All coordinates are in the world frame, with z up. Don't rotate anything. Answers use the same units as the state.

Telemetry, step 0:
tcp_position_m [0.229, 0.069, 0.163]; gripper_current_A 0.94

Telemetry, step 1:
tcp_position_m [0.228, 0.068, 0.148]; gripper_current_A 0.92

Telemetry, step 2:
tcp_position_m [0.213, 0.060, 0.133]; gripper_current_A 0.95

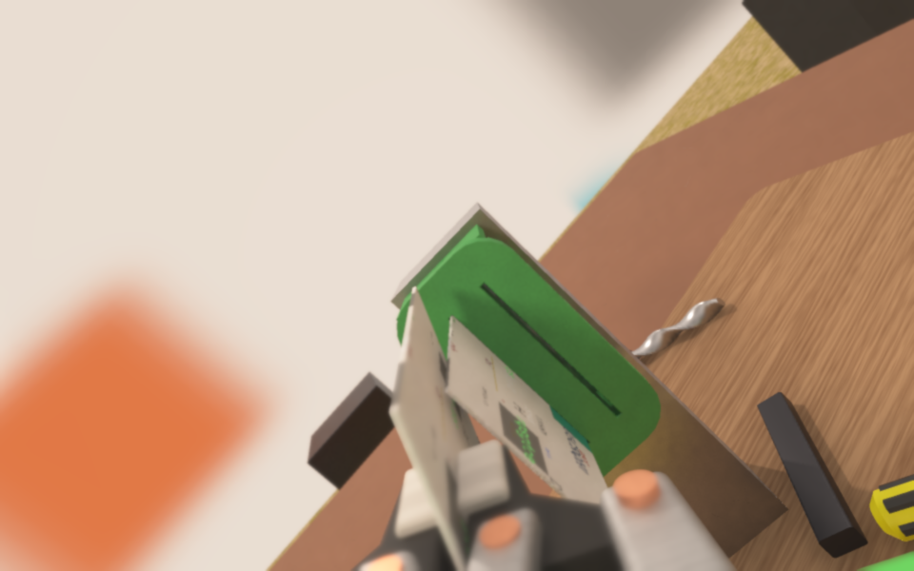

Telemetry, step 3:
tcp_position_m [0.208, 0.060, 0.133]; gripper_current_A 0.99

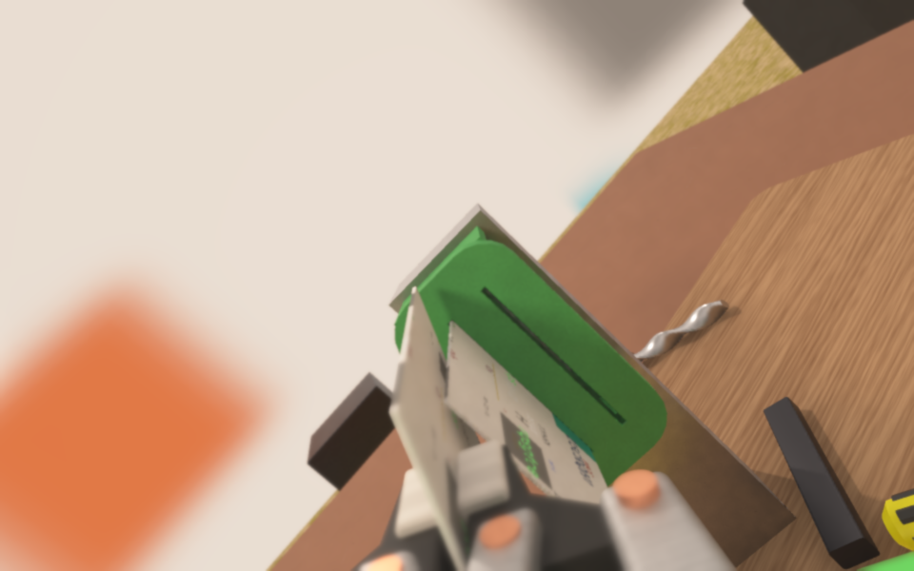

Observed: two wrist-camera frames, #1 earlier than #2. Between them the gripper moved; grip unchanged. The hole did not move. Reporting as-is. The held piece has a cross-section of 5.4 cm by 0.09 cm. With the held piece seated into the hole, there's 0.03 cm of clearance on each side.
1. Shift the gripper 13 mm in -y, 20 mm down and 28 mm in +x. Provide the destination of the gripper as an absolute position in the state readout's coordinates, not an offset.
[0.236, 0.047, 0.113]
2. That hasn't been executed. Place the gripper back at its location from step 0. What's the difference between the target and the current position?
[0.021, 0.009, 0.030]
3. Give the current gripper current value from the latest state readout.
0.99 A
